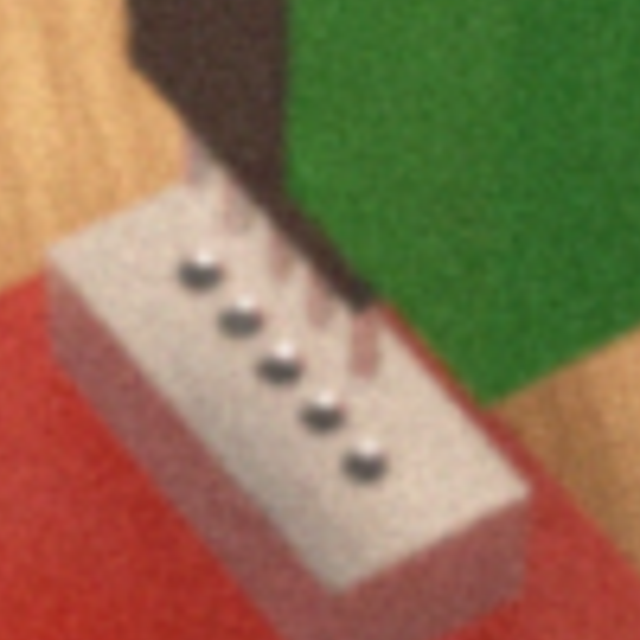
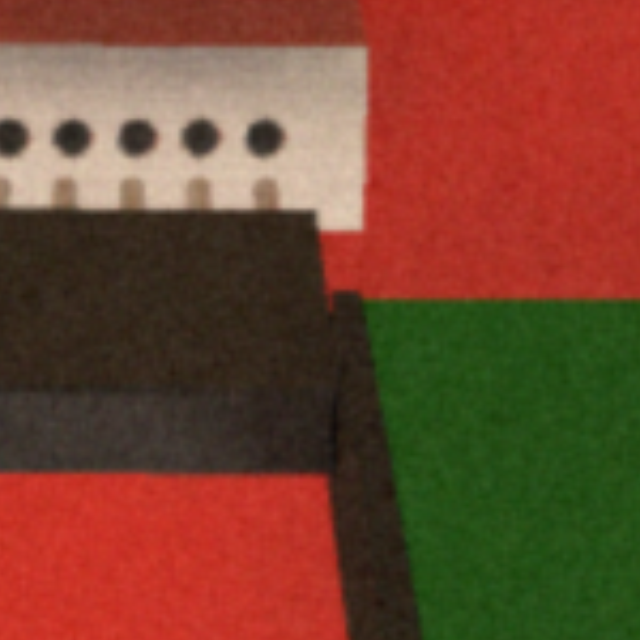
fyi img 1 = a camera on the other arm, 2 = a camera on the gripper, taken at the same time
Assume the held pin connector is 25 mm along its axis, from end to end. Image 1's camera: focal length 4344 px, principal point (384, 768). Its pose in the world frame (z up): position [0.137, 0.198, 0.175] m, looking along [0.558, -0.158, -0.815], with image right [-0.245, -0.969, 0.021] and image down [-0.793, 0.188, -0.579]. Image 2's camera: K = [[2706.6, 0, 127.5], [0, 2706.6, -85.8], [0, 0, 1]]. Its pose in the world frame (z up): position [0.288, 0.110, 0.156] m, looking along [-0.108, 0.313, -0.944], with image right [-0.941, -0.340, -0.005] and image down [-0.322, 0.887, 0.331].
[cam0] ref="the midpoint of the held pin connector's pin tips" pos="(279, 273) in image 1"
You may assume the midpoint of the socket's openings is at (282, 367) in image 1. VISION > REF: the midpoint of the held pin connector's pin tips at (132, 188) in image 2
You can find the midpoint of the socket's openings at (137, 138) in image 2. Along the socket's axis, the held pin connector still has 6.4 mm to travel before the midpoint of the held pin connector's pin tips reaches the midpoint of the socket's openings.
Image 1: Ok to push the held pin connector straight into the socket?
Yes. It's lined up and straight, so guide it straight in.
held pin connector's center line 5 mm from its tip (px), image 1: (279, 198)
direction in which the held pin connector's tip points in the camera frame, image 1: [-0.01, 0.58, 0.81]
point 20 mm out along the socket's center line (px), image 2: (136, 309)
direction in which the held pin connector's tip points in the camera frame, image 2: [0.01, -0.33, 0.94]
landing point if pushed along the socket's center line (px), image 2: (132, 138)
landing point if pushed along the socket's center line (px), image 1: (279, 364)
